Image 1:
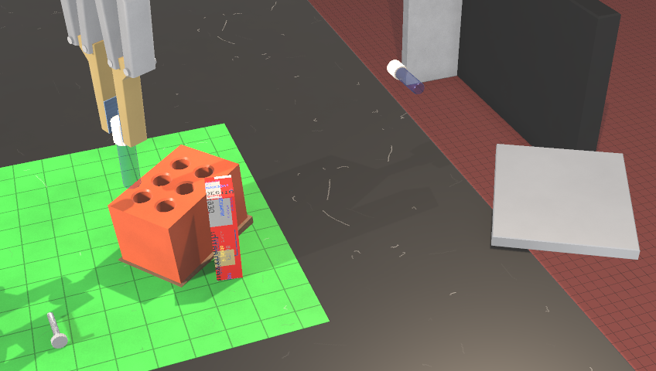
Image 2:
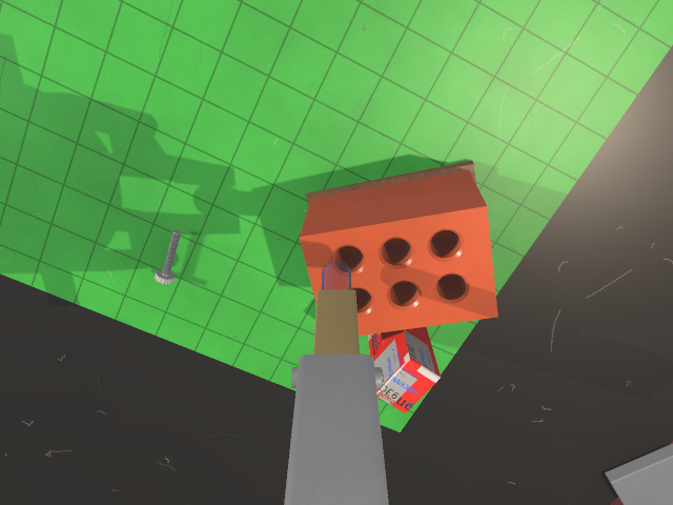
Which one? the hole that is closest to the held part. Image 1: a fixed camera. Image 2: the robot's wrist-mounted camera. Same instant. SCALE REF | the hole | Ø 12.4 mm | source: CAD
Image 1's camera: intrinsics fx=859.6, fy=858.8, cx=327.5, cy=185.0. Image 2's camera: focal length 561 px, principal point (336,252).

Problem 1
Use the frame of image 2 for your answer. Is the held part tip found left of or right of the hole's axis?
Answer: left

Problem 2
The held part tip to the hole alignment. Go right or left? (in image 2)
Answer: right
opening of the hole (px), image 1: (142,196)
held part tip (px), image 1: (132,184)
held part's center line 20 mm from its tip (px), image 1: (128,158)
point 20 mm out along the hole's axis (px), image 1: (136,171)
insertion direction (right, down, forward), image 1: [0.06, 0.78, 0.62]
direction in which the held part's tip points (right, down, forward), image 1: [-0.01, 0.80, 0.60]
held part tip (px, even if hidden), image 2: (336,271)
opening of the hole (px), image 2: (348,260)
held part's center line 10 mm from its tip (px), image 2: (336,284)
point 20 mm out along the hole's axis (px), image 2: (346,283)
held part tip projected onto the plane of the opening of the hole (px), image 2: (338,258)
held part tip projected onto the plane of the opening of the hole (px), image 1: (136,198)
